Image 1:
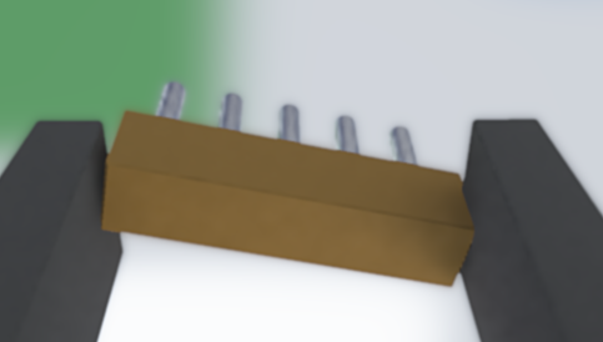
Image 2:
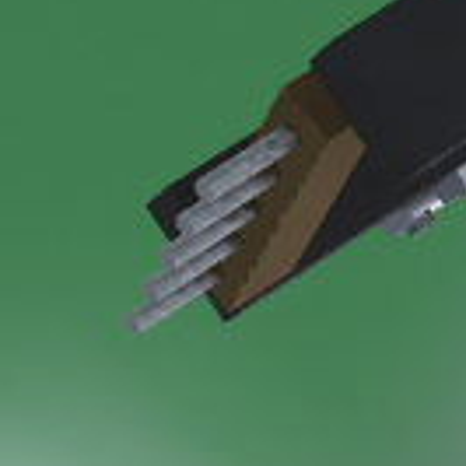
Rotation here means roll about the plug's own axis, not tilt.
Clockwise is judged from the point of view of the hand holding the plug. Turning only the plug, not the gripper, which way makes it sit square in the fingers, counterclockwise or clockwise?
counterclockwise
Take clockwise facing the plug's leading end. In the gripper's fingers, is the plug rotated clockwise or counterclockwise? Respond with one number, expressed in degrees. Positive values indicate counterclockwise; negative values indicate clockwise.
+13
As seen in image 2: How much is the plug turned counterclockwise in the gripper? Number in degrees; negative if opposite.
+13
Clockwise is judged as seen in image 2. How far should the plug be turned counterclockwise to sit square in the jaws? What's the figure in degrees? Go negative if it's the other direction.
-13
